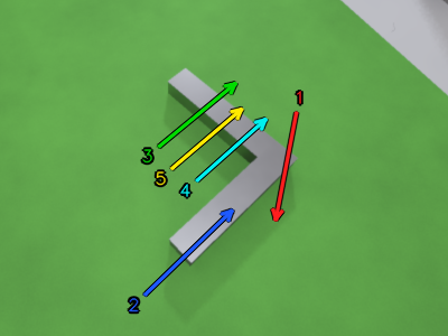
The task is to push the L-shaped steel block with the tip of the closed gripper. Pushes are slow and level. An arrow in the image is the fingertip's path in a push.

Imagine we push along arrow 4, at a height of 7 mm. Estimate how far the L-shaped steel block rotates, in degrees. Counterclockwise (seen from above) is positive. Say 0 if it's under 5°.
0
